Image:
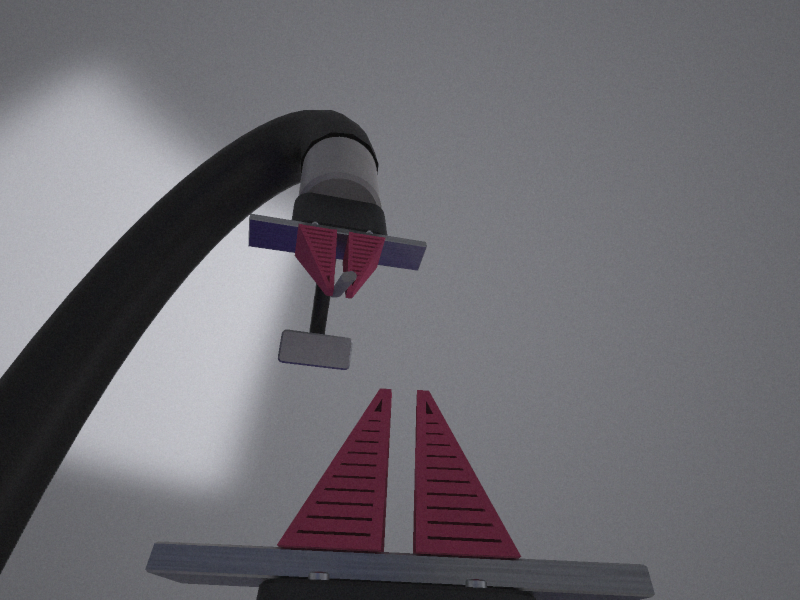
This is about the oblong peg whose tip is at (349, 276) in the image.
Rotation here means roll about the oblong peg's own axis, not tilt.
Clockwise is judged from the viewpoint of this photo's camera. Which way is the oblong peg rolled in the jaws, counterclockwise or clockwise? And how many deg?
Counterclockwise, 16°
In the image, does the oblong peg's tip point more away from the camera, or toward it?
Toward
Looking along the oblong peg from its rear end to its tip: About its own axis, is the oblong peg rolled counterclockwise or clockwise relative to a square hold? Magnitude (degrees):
Clockwise, 16°
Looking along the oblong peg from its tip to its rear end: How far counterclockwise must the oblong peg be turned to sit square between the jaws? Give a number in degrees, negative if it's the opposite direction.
-16
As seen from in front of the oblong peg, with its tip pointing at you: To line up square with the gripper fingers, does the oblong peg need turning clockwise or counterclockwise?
Clockwise
